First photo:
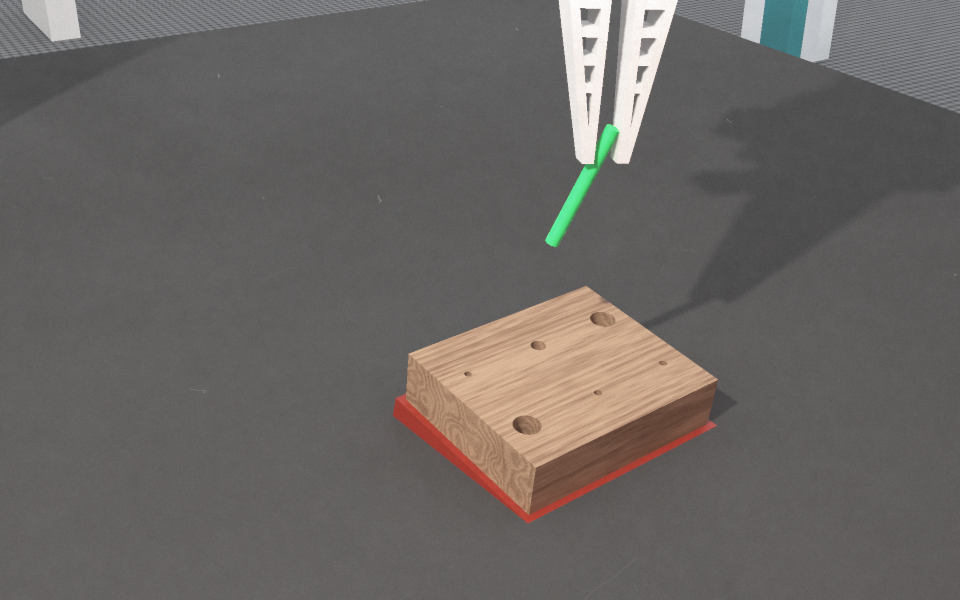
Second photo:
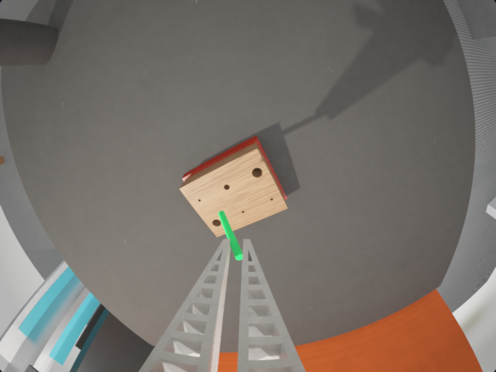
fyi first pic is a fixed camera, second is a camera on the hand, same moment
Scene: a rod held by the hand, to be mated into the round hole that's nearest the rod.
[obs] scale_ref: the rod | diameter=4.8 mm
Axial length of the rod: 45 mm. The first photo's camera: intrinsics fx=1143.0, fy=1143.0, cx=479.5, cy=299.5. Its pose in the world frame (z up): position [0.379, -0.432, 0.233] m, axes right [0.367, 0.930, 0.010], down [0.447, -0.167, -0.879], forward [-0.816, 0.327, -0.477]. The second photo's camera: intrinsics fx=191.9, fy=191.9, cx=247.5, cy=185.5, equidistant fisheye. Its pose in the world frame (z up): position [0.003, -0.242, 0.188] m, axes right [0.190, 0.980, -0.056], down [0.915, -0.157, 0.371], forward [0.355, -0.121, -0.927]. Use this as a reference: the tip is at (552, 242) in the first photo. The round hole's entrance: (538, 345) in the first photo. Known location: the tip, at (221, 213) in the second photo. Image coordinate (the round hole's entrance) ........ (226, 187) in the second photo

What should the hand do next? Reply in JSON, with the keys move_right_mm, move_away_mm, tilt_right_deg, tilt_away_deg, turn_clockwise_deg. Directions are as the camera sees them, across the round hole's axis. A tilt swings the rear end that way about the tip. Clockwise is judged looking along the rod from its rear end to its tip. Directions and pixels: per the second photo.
{"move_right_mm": 0.2, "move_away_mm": 1.0, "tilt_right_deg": -19, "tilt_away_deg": 5, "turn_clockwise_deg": 0}
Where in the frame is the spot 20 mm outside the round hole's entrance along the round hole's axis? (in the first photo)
(544, 298)
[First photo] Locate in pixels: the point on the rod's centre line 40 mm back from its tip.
(606, 140)
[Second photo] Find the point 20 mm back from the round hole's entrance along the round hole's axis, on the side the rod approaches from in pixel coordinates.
(224, 198)
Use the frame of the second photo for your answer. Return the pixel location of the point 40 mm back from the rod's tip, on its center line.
(237, 251)
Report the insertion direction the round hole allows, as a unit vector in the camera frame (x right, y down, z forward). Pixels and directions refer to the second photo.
[0.00, -0.47, 0.88]
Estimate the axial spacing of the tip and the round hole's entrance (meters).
0.0419 m
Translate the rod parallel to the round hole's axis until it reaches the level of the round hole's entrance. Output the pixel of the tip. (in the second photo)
(226, 186)
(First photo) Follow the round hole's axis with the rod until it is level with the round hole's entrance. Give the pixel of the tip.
(538, 343)
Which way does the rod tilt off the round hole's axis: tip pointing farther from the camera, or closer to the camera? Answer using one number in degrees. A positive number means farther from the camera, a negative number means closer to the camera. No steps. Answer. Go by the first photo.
-6
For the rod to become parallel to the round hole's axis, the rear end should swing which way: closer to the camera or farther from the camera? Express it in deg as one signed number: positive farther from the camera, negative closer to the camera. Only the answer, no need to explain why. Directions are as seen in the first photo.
-6
